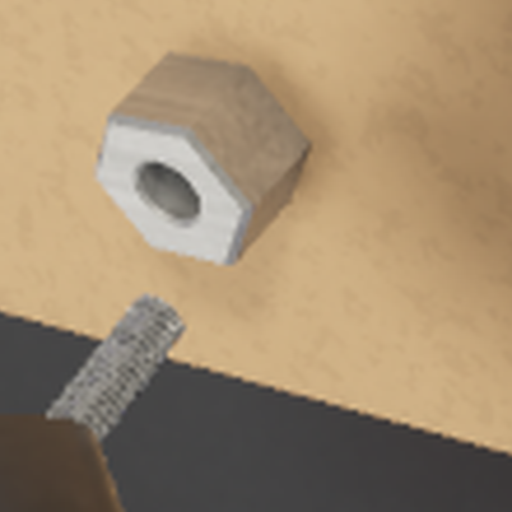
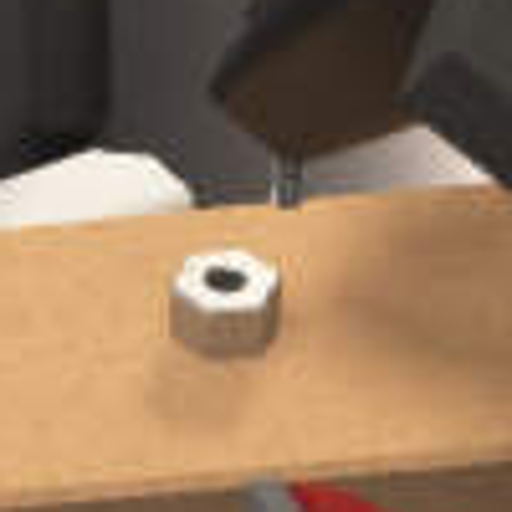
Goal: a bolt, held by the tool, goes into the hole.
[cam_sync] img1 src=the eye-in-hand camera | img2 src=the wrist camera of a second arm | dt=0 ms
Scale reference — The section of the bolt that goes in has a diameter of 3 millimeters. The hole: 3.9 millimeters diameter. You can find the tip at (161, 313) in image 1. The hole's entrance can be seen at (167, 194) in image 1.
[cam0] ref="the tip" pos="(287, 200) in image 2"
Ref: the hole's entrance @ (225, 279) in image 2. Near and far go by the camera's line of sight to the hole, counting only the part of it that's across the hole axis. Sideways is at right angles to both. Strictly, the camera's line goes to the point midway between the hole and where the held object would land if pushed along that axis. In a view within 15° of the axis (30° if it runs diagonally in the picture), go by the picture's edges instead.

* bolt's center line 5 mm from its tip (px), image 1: (105, 386)
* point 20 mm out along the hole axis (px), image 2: (230, 100)
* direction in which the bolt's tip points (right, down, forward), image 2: [0.10, 0.76, 0.64]
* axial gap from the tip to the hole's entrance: 8.3 mm
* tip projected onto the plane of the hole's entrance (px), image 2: (284, 272)
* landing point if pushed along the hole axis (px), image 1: (253, 211)

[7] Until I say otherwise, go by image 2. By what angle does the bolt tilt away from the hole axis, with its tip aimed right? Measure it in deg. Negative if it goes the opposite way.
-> -1

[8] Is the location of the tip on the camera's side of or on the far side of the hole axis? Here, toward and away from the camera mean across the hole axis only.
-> far side

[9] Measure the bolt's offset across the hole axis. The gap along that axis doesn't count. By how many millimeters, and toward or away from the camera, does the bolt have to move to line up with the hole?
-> 1.4 mm toward the camera.

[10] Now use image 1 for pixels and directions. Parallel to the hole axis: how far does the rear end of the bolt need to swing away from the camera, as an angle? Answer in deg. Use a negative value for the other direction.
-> -5
